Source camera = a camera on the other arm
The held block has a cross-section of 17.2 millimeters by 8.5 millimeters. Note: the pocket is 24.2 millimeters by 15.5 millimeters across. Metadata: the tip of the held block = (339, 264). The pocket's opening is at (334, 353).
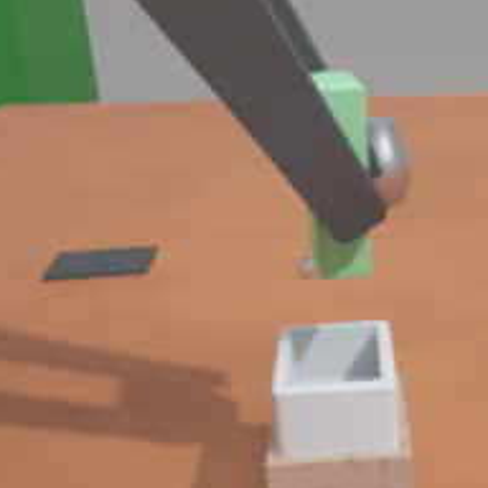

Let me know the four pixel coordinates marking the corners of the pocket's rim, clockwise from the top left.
(291, 329), (376, 324), (382, 380), (285, 386)
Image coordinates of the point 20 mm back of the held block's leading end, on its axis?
(334, 147)
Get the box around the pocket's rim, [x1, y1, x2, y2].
[285, 324, 382, 386]
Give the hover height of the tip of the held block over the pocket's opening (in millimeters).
13.3
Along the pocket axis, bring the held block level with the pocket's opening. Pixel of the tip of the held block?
(344, 336)
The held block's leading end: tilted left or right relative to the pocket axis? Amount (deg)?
1° left
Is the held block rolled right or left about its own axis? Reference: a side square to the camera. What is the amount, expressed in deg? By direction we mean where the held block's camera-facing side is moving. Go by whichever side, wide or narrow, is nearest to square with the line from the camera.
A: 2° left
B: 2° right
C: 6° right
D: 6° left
C
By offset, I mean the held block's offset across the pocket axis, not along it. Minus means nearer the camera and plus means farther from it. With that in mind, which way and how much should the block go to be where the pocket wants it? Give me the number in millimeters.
-7.4 mm
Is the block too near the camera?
No
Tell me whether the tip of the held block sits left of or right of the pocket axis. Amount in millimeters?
2.0 mm right
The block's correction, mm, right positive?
-2.0 mm
